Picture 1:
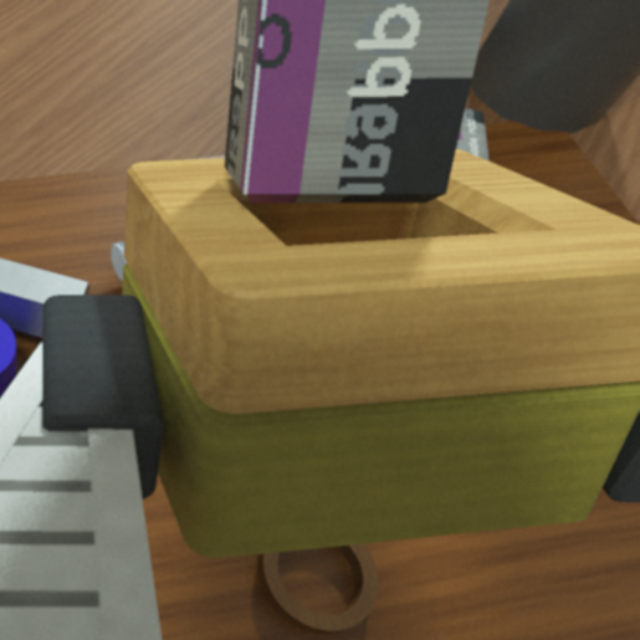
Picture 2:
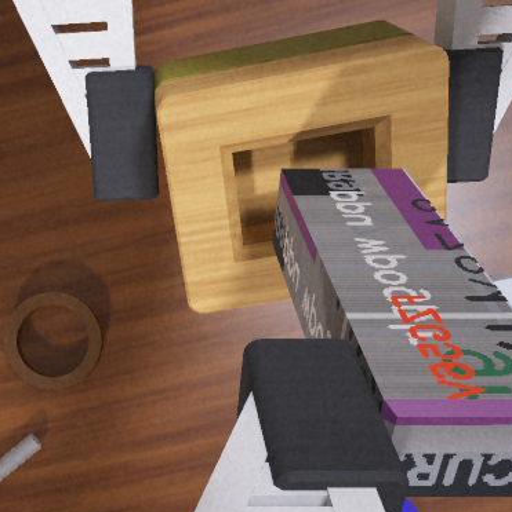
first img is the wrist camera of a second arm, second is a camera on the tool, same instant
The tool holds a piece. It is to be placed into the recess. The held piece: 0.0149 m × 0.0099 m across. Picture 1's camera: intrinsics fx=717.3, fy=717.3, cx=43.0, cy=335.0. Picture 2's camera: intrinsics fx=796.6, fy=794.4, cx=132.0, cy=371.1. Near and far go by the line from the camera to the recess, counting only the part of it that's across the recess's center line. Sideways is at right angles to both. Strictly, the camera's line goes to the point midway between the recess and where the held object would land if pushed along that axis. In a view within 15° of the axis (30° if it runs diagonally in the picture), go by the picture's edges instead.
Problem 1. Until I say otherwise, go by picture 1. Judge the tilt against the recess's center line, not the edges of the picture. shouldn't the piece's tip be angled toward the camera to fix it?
no
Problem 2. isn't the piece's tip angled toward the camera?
yes
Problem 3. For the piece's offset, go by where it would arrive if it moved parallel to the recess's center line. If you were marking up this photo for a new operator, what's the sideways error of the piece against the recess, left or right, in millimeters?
Left, 3.6 mm
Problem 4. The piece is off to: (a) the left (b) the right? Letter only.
a
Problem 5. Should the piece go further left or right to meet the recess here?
right
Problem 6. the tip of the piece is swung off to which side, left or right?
right
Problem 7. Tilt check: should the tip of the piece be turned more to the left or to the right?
left
